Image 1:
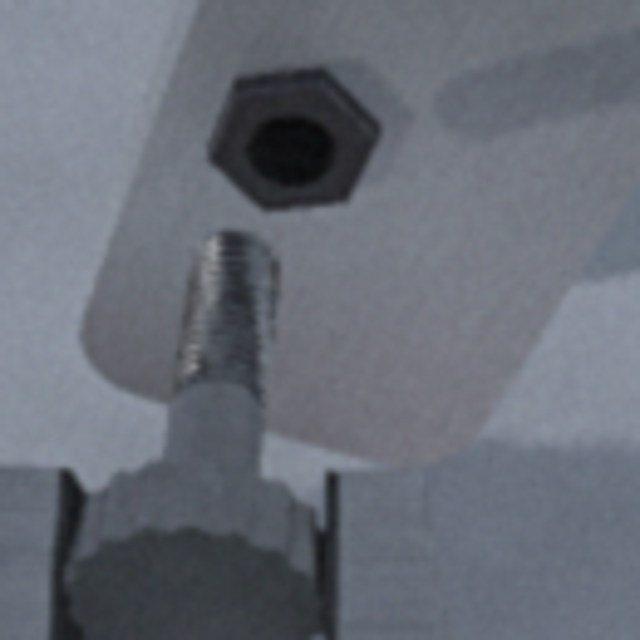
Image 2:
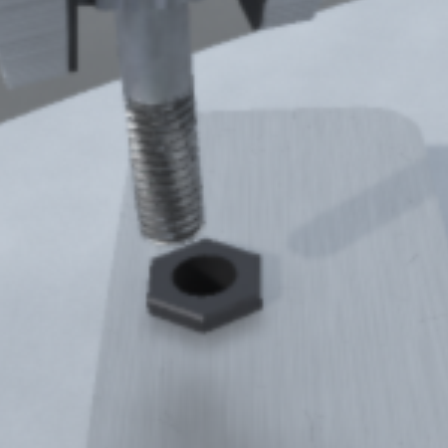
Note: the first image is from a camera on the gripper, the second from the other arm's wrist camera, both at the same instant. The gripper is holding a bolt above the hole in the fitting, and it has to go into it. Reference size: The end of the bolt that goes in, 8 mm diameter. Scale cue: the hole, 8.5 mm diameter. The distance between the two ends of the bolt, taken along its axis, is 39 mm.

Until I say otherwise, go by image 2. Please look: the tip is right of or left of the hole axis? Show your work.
Tip at [172, 228], hole at [204, 275]
Gap along the axis ≈ 11.4 mm
Pushed straight in, it lands at [180, 301]
Its miss has a component of 26.2 px left
Scale that way ≈ 7.93 px/mm
Offset = 26.2 / 7.93 = 3.3 mm
Answer: left
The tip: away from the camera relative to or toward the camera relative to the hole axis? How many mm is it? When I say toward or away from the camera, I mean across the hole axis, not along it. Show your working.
Image 2: tip at [172, 228], hole at [204, 275]
Image 1: tip at [236, 260], hole at [291, 151]
Let g be the gap along the axis, d the offset away from image 2's camera, and s the offset to the right in image 2
s ≈ -3.3 mm
In image 2 it looks 5.8 mm out along the axis: 0.78 g + 0.63 d + 0.01 s = 5.8
In image 1 it looks 10.2 mm out along the axis: 0.6 g - 0.79 d + 0.12 s = 10.2
Solving: g = 11.3 mm, d = -4.8 mm
Answer: toward, 4.8 mm
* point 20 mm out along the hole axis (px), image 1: [277, 294]
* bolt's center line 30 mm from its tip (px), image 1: [204, 518]
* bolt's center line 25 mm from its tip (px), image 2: [153, 36]
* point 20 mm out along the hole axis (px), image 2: [192, 141]
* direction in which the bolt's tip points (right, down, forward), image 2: [-0.04, 0.76, 0.65]
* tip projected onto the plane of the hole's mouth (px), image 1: [246, 182]
